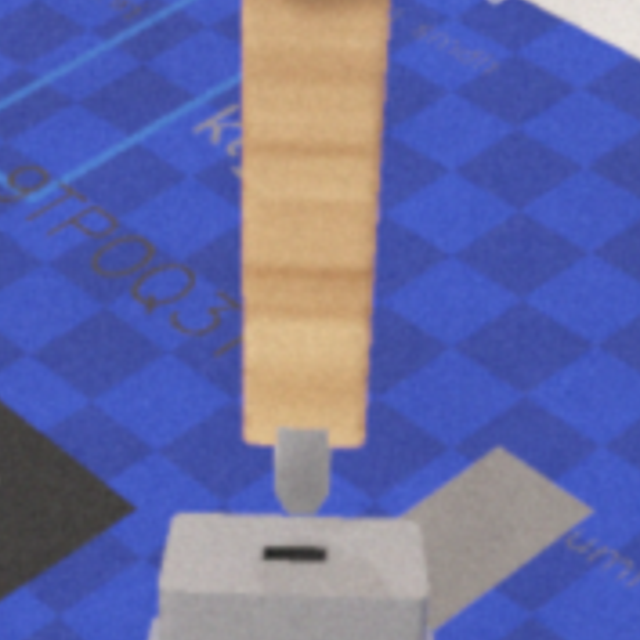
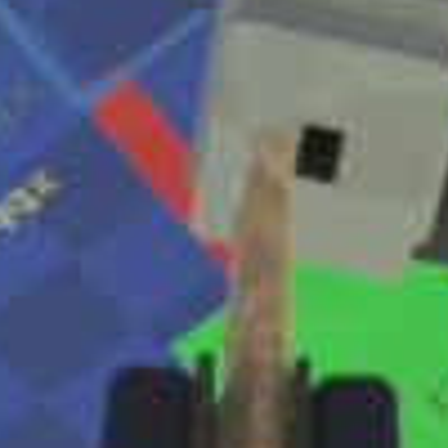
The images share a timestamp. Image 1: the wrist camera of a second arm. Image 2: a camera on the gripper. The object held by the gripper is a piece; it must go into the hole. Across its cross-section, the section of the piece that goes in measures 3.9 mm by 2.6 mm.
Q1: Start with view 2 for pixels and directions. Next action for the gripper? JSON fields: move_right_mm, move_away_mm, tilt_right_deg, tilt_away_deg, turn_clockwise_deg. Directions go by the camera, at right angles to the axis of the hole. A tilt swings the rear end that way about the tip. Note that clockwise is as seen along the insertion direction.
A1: {"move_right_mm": 4.1, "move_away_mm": 0.3, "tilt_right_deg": -6, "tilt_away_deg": 0, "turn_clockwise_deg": -3}
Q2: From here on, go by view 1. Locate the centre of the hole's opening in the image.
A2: (294, 553)
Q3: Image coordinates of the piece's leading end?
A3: (301, 511)
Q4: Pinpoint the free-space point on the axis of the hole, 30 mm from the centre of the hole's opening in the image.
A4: (310, 95)
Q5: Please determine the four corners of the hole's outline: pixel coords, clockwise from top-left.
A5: (265, 546), (324, 547), (324, 561), (264, 559)
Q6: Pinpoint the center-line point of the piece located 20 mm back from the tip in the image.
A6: (309, 227)
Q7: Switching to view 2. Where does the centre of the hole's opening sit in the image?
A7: (318, 154)
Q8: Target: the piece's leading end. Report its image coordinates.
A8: (262, 147)
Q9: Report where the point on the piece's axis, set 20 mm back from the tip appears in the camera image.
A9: (257, 282)
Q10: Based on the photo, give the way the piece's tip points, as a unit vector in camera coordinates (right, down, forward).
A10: [0.04, -0.55, 0.84]
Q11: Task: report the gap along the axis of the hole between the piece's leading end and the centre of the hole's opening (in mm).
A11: 2 mm
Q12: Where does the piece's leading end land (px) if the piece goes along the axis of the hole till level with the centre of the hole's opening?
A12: (265, 137)
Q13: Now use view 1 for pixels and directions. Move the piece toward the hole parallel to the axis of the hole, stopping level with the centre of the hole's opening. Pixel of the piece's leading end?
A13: (300, 535)
